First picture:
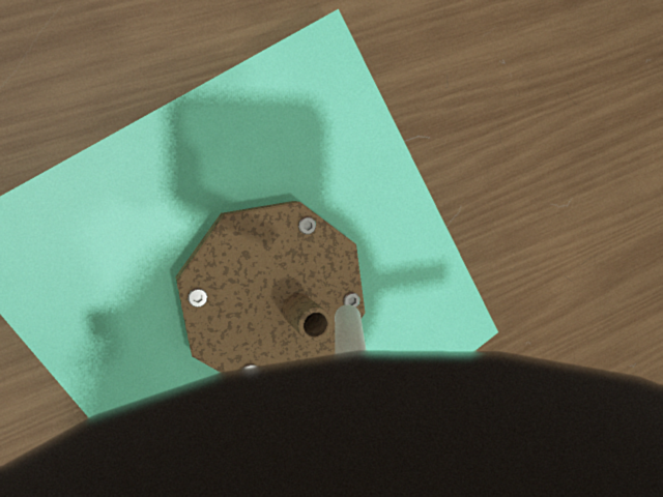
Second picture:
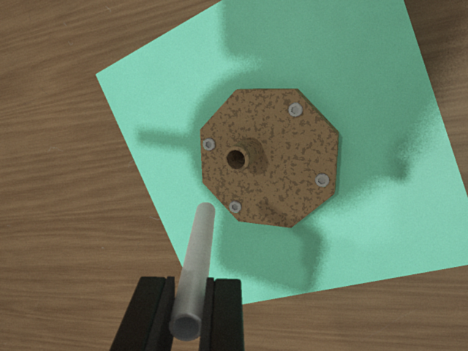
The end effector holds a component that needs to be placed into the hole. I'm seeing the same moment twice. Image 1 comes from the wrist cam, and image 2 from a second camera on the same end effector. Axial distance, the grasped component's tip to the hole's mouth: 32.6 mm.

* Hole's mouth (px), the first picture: (315, 324)
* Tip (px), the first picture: (347, 317)
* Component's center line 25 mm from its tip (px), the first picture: (350, 350)
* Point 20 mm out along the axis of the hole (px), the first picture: (336, 342)
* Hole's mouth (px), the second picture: (235, 159)
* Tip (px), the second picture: (205, 211)
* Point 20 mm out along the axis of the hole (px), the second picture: (218, 171)
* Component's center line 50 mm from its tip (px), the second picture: (191, 293)
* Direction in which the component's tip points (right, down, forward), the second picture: [-0.01, -0.29, 0.96]
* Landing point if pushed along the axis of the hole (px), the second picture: (235, 185)
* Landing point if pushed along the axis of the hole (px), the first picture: (311, 291)
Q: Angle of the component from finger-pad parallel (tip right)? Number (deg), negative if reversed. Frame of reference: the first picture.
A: 0
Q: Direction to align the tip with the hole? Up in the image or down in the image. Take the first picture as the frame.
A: Down
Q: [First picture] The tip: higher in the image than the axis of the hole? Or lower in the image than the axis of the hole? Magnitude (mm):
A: Higher, 11.6 mm
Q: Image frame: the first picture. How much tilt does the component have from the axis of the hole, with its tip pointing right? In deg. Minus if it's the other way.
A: +20
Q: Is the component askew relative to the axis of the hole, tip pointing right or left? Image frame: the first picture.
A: Right
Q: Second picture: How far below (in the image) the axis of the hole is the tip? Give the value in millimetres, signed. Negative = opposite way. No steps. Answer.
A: +11.7
